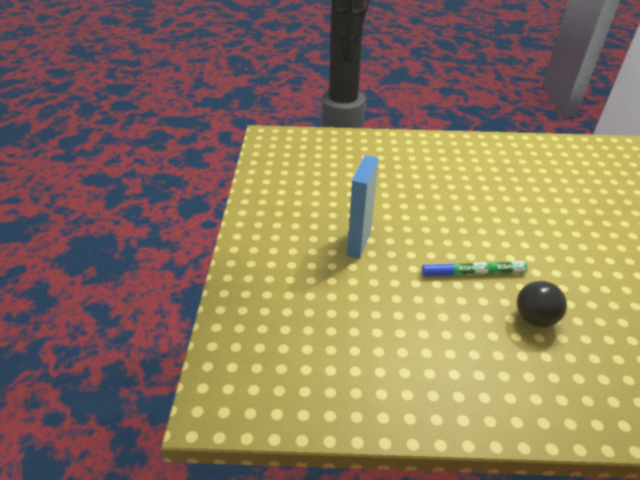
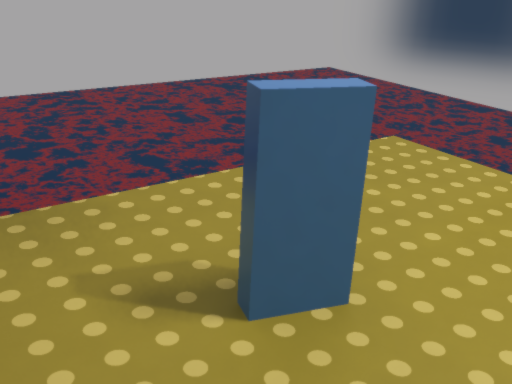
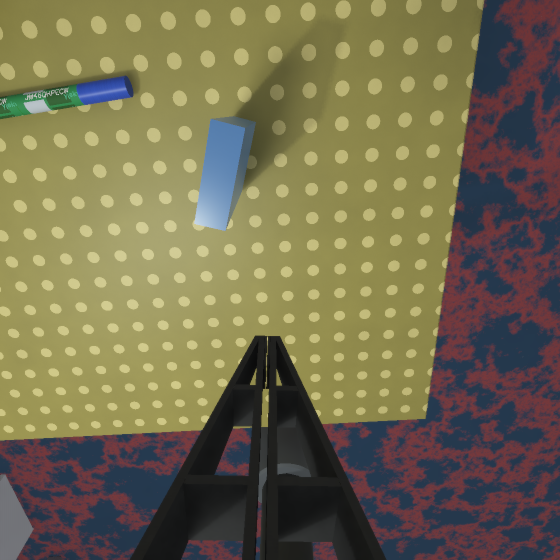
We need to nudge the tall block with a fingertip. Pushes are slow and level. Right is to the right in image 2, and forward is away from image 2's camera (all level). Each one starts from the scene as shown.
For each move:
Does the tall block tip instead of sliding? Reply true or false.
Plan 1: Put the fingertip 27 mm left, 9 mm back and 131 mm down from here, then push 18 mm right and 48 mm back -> true
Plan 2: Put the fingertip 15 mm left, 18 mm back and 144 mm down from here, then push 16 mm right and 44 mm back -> true
